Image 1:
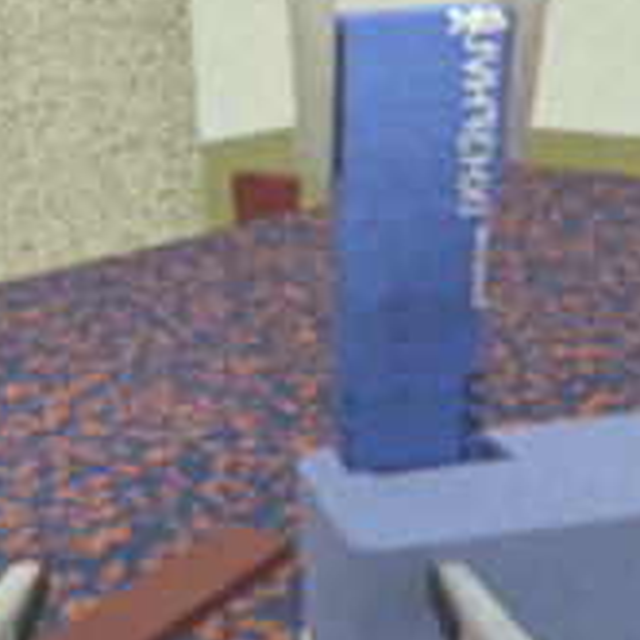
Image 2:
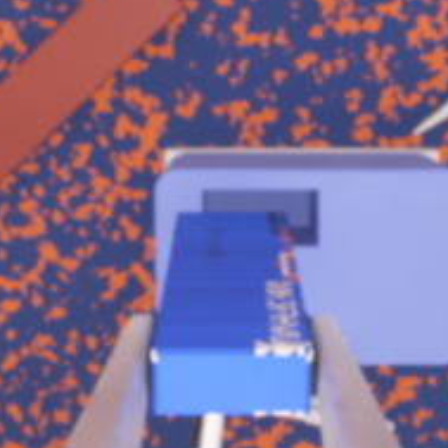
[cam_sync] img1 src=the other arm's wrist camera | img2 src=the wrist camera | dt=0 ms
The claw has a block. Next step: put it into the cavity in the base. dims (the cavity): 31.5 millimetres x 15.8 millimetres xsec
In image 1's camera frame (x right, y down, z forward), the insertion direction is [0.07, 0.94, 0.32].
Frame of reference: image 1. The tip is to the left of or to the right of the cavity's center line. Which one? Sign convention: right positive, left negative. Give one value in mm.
-6.1
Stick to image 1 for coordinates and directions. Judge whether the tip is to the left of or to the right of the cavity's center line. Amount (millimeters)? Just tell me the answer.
Left, 6.1 mm
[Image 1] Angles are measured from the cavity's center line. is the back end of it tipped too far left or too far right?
right
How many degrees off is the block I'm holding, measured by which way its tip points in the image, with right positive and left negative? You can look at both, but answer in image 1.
-2.5°
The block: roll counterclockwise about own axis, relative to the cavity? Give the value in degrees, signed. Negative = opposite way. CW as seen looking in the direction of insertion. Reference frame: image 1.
0.0
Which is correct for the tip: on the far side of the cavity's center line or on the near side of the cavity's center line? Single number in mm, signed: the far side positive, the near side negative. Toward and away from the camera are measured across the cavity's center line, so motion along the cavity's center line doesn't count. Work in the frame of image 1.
-6.4
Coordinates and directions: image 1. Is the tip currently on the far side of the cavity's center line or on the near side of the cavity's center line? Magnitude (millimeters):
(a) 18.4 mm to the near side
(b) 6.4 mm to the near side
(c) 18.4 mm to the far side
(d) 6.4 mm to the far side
b
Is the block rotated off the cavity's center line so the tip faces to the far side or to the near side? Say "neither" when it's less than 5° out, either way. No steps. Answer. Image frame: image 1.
Far side
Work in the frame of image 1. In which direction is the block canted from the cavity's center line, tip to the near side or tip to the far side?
Far side
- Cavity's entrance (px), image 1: (434,456)
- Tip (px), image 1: (405,455)
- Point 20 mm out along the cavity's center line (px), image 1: (432,366)
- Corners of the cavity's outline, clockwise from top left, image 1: (354,452), (490,436), (517,459), (373,476)
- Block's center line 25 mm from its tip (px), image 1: (407,344)
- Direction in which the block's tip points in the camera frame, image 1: [0.04, 0.90, 0.44]
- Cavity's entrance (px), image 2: (260,218)
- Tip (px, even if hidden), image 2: (232,235)
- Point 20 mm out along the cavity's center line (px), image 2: (262,231)
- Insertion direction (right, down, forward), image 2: [0.01, -0.15, 0.99]
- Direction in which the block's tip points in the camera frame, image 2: [0.00, -0.28, 0.96]
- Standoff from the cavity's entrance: 2.6 mm
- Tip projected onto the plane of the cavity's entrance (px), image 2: (232,233)
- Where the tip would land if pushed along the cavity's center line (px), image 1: (405,466)
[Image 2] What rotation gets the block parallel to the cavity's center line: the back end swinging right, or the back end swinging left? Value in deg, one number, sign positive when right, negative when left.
-0.4
